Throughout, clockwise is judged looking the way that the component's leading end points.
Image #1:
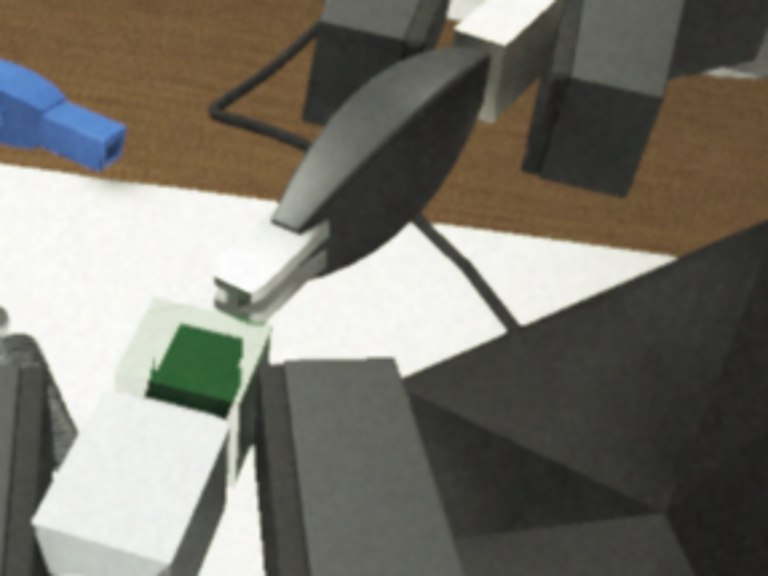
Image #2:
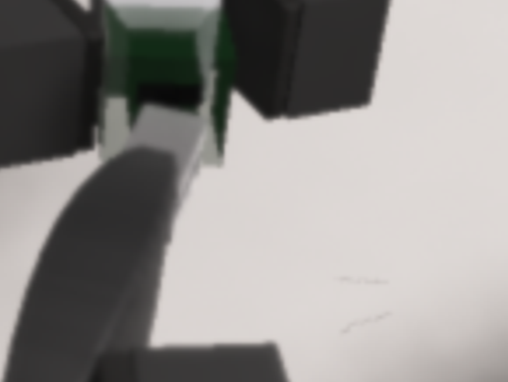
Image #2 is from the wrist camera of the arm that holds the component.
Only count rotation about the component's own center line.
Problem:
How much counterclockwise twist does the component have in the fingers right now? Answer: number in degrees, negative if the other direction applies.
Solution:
-6
